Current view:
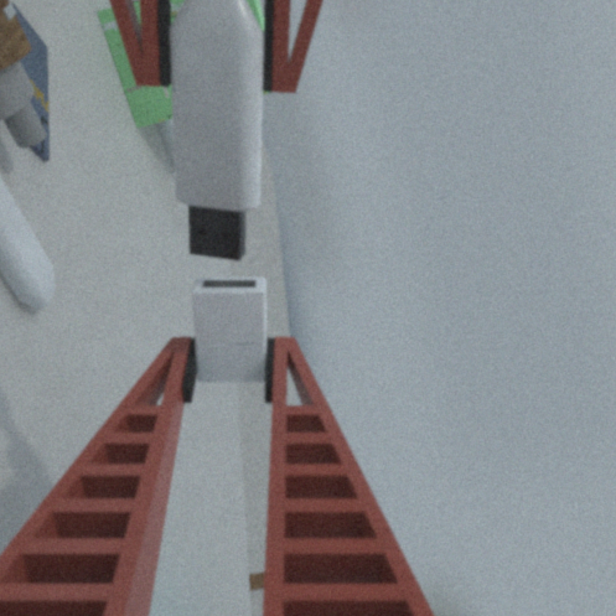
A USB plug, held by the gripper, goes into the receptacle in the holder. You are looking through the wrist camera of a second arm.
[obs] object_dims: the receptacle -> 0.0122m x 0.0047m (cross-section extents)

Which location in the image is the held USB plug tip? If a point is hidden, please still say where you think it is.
(217, 254)
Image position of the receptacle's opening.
(229, 283)
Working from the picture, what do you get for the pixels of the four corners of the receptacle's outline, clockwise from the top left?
(203, 280), (256, 279), (255, 287), (201, 287)
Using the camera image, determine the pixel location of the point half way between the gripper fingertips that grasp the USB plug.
(217, 87)
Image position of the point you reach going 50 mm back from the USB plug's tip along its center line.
(216, 11)
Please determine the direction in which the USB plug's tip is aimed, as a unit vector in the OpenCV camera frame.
[-0.05, 0.88, 0.47]
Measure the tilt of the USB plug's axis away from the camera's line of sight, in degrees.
69°
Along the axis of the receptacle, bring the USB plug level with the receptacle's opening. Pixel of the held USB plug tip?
(219, 283)
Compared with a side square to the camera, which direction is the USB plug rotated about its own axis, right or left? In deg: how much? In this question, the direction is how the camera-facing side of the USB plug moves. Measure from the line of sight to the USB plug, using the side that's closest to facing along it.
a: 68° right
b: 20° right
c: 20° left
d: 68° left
c
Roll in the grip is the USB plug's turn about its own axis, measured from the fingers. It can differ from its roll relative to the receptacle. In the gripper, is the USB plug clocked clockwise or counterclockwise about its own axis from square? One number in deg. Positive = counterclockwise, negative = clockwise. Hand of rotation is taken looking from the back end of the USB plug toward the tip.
-15
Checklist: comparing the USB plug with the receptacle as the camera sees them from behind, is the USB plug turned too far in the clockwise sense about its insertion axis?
Yes
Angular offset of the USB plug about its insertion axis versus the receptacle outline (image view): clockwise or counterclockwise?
clockwise
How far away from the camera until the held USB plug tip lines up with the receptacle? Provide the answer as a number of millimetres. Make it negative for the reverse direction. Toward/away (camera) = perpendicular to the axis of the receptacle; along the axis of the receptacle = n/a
-0.6
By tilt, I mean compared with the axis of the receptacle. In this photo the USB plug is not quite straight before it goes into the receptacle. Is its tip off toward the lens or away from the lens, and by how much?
Away from the lens, 2°
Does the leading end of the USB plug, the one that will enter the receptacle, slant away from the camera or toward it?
away
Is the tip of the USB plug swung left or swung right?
It's swung left.
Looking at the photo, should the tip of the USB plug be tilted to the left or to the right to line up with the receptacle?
To the right.
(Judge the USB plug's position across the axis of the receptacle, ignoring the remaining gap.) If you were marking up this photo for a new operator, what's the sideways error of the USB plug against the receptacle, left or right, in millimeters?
Left, 2.4 mm
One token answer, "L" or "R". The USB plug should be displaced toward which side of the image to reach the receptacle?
R
